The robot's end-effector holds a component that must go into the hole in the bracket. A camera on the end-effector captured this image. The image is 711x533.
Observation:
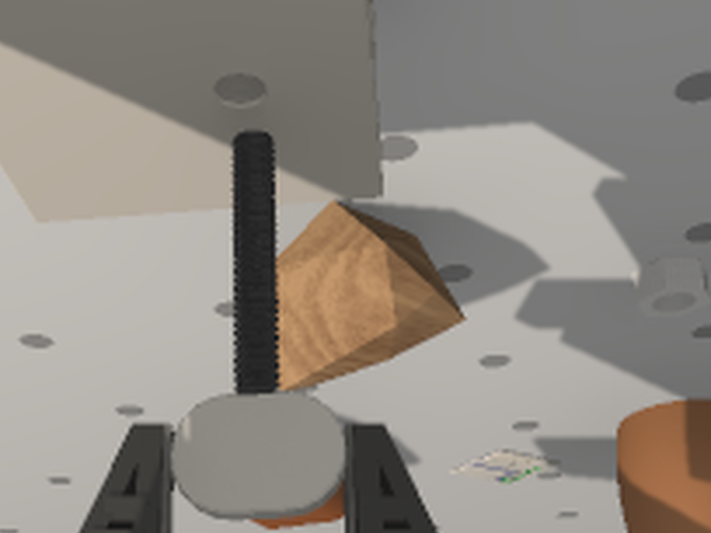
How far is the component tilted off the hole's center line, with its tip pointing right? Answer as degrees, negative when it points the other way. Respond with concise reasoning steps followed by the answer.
Tip at (253, 140)
30 mm back along its center line: (257, 384)
If it were straight, that would be at (252, 381)
The difference has a component of 4.5 px right
At about 9.55 px/mm, that's 4.5 / 9.55 = 0.5 mm
Its back end leans asin(0.5 / 30) = 1° that way, so its tip points left
Answer: -1

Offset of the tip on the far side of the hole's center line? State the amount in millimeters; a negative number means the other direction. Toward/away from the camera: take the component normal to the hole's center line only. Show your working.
Tip at (253, 140), hole at (240, 91)
Gap along the axis ≈ 1.1 mm
Pushed straight in, it lands at (253, 132)
Its miss has a component of 41.4 px away from the camera
Scale that way ≈ 5.23 px/mm
Offset = 41.4 / 5.23 = 7.9 mm
Answer: 7.9

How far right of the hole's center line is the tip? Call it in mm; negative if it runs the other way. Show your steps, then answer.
Tip at (253, 140), hole at (240, 91)
Gap along the axis ≈ 1.1 mm
Pushed straight in, it lands at (253, 132)
Its miss has a component of 13.5 px right
Scale that way ≈ 8.88 px/mm
Offset = 13.5 / 8.88 = 1.5 mm
Answer: 1.5

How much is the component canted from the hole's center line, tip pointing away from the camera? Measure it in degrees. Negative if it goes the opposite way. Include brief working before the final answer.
Tip at (253, 140)
30 mm back along its center line: (257, 384)
If it were straight, that would be at (252, 381)
The difference has a component of 3.4 px away from the camera
At about 3.58 px/mm, that's 3.4 / 3.58 = 0.9 mm
Its back end leans asin(0.9 / 30) = 2° that way, so its tip points toward the camera
Answer: -2
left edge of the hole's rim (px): (214, 90)
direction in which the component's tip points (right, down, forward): [-0.02, -0.92, 0.39]
